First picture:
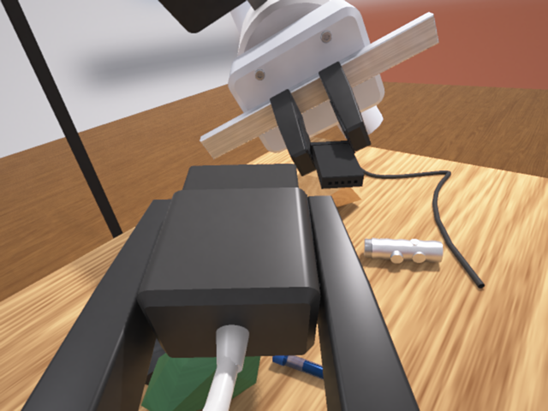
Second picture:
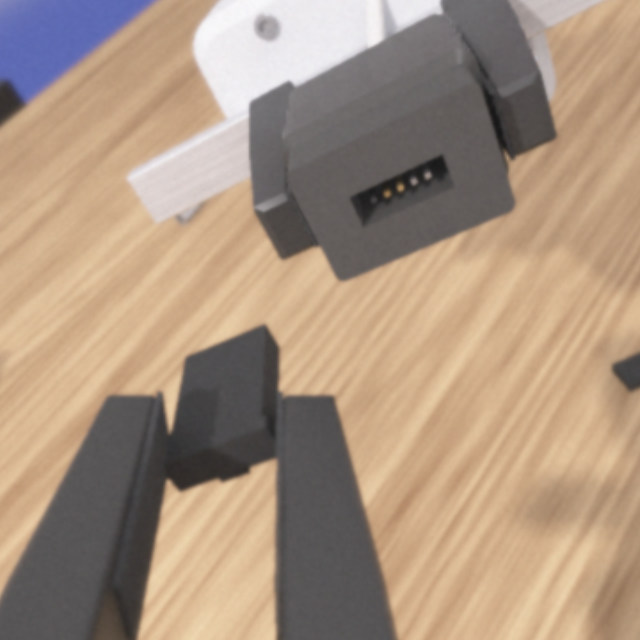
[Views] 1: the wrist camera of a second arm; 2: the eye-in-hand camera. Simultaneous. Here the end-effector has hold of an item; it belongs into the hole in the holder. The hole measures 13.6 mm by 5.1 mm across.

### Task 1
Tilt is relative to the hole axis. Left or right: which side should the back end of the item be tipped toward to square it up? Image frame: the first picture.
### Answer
Right
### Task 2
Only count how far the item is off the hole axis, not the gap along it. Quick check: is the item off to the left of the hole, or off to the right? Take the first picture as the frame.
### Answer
It's off to the right.
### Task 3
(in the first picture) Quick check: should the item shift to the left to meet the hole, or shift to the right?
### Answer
It should shift to the left.
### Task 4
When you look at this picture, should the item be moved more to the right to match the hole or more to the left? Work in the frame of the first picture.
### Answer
left
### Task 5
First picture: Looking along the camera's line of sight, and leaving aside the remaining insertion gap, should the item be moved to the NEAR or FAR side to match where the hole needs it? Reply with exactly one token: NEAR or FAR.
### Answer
NEAR
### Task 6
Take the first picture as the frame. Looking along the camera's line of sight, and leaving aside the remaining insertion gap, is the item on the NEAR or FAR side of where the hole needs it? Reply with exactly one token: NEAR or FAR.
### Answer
FAR
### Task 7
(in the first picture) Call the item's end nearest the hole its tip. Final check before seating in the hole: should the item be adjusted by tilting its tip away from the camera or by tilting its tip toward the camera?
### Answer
It should be adjusted by tilting its tip 2° away from the camera.
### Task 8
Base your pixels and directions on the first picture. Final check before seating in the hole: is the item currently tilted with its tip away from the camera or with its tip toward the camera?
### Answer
It is tilted with its tip 2° toward the camera.
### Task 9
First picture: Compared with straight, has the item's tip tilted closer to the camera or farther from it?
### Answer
Closer to the camera.
